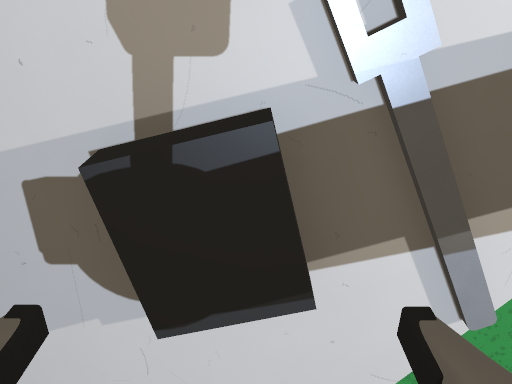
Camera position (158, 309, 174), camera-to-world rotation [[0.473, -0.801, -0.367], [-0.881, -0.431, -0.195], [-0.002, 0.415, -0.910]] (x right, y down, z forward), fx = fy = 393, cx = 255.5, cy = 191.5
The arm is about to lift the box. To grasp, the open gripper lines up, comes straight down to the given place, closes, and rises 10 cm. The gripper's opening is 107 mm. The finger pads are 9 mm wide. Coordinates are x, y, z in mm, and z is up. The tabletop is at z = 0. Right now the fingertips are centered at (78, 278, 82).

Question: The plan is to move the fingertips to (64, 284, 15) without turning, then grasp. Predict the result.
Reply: It's held firmly, and lifts cleanly.

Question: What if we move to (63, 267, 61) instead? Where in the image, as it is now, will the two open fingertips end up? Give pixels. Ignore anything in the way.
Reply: (91, 320) and (380, 321)

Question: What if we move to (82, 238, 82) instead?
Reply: (174, 358) and (508, 359)

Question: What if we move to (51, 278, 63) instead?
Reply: (49, 335) and (337, 336)

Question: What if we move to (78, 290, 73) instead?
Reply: (21, 286) and (359, 288)

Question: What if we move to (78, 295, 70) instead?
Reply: (12, 276) and (345, 277)
